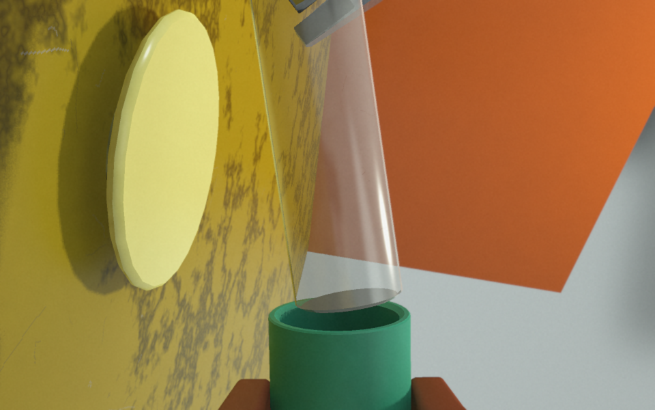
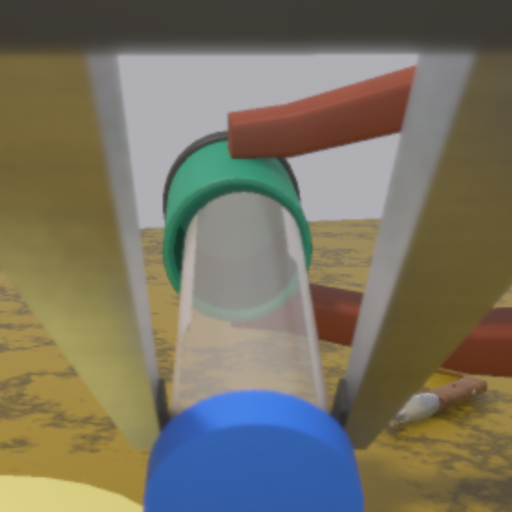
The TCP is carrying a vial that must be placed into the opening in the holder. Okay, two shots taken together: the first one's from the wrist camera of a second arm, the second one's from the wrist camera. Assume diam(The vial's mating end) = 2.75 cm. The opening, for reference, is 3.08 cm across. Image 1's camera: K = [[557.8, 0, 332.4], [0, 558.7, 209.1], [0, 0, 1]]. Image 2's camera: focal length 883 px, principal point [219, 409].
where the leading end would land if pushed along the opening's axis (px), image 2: [242, 242]
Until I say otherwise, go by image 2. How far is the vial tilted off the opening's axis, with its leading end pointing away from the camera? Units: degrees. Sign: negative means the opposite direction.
-7
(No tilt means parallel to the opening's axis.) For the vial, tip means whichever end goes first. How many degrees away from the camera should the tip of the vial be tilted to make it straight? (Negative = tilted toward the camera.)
7°
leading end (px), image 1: [349, 299]
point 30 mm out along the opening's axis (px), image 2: [243, 296]
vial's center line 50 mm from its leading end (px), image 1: [320, 103]
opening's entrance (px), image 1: [339, 312]
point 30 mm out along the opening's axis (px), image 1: [337, 195]
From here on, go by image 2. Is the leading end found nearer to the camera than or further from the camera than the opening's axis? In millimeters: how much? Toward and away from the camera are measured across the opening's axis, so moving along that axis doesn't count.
nearer, 2.4 mm
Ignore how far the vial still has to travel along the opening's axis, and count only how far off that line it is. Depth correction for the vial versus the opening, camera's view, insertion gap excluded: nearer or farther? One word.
farther
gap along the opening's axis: 3.5 mm
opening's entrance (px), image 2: [237, 252]
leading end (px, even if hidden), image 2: [242, 246]
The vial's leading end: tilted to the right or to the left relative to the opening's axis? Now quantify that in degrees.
right, 3°
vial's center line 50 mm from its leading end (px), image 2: [247, 358]
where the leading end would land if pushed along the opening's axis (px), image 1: [349, 313]
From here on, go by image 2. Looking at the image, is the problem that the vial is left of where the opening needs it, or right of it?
It's right of it.
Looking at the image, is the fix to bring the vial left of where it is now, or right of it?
The fix is to bring it left.
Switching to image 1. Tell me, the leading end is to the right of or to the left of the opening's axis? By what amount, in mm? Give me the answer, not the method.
right, 2.6 mm
